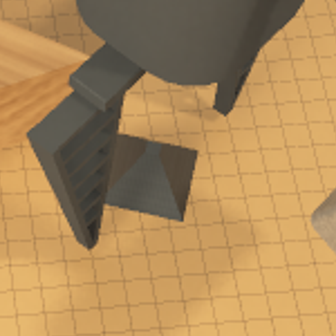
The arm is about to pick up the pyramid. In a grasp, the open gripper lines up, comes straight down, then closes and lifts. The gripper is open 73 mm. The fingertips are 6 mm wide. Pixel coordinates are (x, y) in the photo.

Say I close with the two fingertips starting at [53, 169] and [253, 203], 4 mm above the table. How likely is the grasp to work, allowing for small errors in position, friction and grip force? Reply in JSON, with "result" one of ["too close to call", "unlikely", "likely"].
{"result": "too close to call"}
